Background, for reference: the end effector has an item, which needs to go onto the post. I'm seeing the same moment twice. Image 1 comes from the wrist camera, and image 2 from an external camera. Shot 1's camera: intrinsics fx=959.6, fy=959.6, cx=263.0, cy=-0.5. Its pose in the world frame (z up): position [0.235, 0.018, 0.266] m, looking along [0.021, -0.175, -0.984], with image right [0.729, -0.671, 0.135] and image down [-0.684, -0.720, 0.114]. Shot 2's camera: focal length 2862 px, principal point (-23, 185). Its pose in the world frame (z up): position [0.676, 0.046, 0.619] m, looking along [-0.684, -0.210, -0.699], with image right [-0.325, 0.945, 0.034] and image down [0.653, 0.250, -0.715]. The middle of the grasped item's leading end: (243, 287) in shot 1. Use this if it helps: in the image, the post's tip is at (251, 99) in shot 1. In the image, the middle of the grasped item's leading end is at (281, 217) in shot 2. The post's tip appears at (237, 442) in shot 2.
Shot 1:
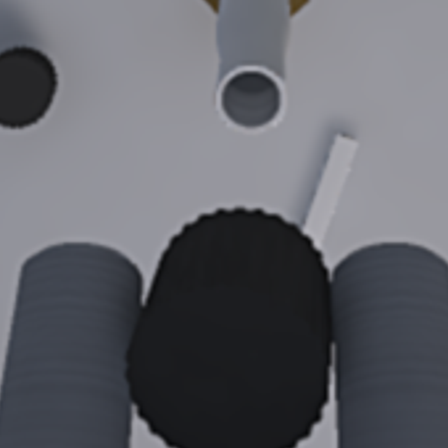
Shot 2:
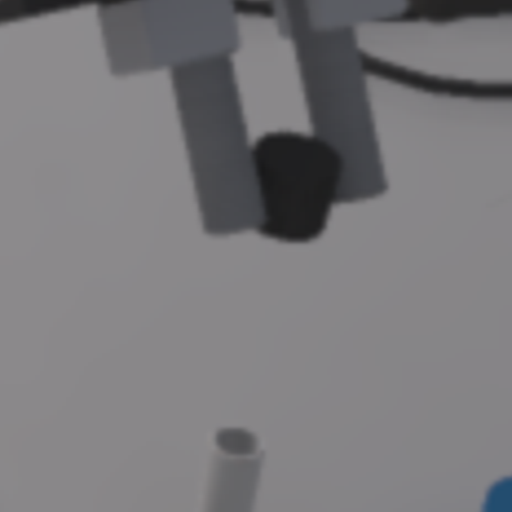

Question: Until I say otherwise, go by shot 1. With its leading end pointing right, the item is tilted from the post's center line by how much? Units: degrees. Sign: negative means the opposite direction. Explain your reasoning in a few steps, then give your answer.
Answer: Leading end at (243, 287)
10 mm back along its center line: (234, 337)
If it were straight, that would be at (241, 337)
The difference has a component of 7.0 px left
At about 9.47 px/mm, that's 7.0 / 9.47 = 0.7 mm
Its back end leans asin(0.7 / 10) = 4° that way, so its leading end points right
So: 4
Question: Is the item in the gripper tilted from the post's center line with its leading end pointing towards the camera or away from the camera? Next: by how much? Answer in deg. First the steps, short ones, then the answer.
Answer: Leading end at (243, 287)
10 mm back along its center line: (234, 337)
If it were straight, that would be at (241, 337)
The difference has a component of 0.3 px away from the camera
At about 8.41 px/mm, that's 0.3 / 8.41 = 0.0 mm
Its back end leans asin(0.0 / 10) = 0° that way
So: 0 deg
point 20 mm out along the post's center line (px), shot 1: (249, 140)
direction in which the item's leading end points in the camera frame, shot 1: [0.07, -0.24, 0.97]
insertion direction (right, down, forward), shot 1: [0.00, -0.24, 0.97]
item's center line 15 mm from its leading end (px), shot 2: (296, 162)
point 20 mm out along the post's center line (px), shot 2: (249, 377)
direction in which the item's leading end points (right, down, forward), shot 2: [-0.16, 0.84, 0.53]
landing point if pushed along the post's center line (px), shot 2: (239, 443)
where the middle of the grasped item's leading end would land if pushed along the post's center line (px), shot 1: (250, 95)
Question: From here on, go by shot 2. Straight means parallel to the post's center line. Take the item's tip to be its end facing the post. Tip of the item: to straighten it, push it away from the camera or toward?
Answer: Away
